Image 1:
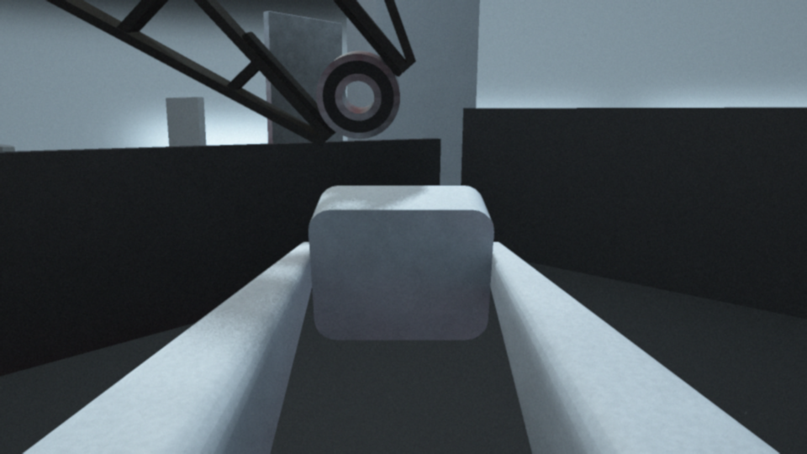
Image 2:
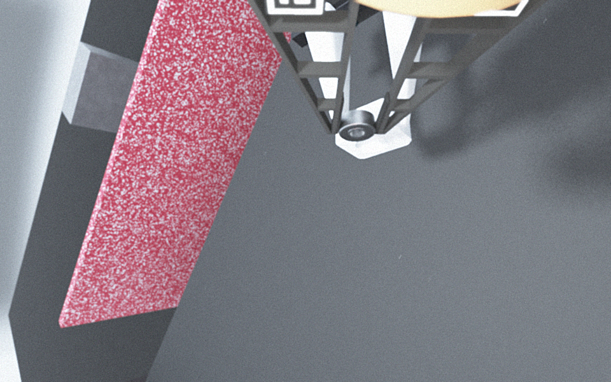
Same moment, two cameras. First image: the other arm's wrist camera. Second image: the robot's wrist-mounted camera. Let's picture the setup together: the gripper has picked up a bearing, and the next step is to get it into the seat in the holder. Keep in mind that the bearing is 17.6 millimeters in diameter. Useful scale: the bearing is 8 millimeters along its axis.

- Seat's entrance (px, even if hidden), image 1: (407, 246)
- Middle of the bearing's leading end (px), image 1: (358, 97)
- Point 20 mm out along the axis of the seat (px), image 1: (406, 214)
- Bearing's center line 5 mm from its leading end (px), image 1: (359, 93)
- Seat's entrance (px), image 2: (371, 144)
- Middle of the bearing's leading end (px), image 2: (356, 119)
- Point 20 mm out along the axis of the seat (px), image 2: (373, 177)
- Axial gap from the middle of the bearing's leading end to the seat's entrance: 3.1 mm
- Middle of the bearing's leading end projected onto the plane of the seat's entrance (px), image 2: (356, 114)
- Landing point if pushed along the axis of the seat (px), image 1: (357, 99)

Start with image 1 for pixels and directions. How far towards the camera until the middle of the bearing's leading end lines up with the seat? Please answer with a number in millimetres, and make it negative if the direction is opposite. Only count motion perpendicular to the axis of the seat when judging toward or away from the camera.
-31.3

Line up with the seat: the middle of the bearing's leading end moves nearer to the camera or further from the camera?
Further

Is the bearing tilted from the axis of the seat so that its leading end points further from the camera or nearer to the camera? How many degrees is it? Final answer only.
0°

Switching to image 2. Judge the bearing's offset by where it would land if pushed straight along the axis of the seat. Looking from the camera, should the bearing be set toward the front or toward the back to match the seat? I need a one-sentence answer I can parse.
It should be set toward the back.

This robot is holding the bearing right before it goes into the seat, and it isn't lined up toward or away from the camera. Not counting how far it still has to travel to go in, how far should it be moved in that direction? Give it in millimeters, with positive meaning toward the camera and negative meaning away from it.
-33.5 mm
